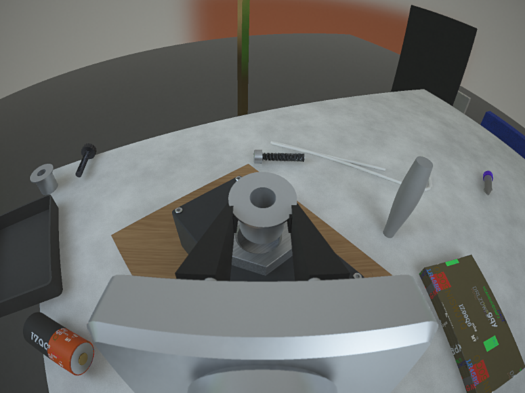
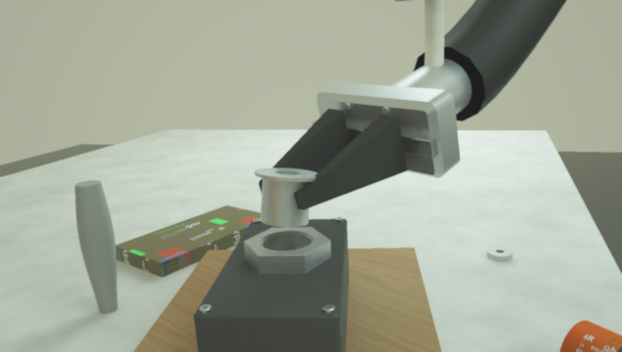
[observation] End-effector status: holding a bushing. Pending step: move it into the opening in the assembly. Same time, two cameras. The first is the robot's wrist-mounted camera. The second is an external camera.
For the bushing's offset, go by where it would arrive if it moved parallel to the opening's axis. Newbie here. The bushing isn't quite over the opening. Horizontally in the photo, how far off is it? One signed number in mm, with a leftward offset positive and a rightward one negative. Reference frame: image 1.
-1.9 mm
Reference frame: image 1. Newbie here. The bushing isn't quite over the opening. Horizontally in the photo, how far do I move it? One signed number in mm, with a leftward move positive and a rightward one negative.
+1.9 mm
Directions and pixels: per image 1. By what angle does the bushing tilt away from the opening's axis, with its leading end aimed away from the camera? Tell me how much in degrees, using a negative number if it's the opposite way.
9
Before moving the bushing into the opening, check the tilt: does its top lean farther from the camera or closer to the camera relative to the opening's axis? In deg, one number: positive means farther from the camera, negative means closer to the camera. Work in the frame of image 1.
-9
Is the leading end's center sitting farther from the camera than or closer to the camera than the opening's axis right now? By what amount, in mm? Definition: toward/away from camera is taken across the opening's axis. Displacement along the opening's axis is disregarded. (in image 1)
Closer, 0.6 mm
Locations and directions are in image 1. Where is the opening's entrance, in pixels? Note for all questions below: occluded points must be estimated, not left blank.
[258, 234]
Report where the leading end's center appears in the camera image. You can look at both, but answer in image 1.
[261, 224]
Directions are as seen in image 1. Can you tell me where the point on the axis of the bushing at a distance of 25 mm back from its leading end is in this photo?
[262, 202]
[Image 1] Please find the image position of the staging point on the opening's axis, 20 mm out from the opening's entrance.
[259, 215]
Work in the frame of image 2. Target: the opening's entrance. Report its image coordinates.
[286, 240]
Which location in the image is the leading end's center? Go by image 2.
[284, 221]
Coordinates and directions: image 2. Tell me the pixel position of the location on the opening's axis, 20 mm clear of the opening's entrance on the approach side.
[284, 209]
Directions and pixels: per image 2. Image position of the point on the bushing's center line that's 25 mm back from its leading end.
[287, 180]
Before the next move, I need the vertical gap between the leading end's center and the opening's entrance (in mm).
11.8 mm
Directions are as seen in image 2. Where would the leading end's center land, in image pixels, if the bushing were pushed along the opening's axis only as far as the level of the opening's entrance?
[285, 239]
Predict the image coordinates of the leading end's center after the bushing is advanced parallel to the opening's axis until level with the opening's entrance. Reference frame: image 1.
[261, 235]
